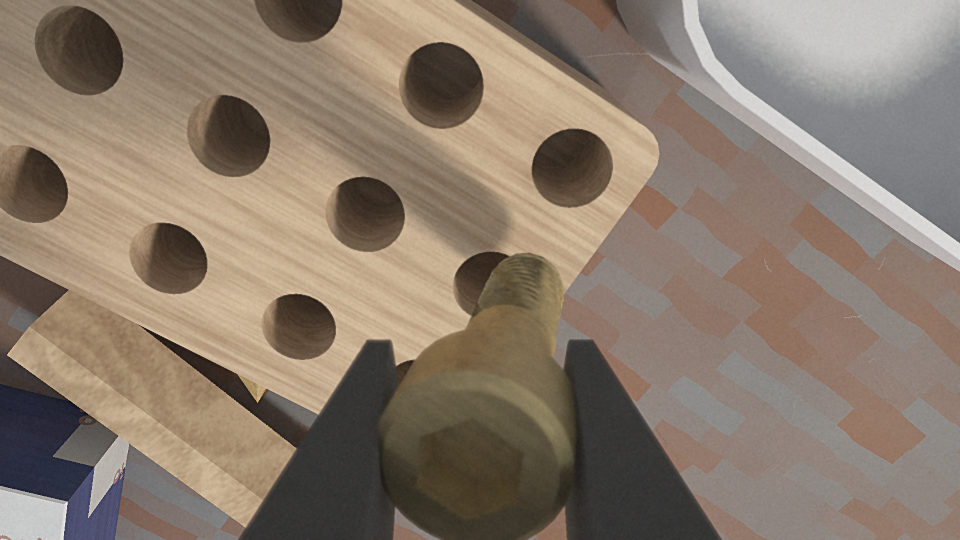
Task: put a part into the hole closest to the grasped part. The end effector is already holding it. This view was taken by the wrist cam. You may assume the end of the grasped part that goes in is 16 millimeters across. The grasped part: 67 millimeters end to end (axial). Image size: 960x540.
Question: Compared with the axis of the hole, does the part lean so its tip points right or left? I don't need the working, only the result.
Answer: Right
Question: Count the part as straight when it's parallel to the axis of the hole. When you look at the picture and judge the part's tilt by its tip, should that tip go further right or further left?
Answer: The tip should go further left.
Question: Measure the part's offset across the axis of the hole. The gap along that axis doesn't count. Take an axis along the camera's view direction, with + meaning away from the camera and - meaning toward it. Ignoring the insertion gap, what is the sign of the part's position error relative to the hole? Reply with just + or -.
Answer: -
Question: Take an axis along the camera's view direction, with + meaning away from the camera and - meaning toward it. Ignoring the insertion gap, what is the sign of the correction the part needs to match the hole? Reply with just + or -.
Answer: +
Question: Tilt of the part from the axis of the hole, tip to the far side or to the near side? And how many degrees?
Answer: 6 deg to the far side
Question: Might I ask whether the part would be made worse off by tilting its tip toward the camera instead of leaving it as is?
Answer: No
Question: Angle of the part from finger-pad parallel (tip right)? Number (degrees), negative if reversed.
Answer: 9
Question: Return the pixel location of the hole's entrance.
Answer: (490, 286)
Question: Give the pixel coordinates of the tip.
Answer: (526, 288)
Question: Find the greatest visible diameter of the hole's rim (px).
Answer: 76
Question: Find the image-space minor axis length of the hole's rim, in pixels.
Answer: 69
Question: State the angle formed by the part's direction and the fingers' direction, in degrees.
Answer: 32
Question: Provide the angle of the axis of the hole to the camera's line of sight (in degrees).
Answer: 24
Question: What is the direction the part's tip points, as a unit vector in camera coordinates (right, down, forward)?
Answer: [0.16, -0.30, 0.94]
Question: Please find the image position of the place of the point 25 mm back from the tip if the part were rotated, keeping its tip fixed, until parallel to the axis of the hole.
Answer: (535, 346)
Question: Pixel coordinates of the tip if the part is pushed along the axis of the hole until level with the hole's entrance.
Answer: (523, 266)
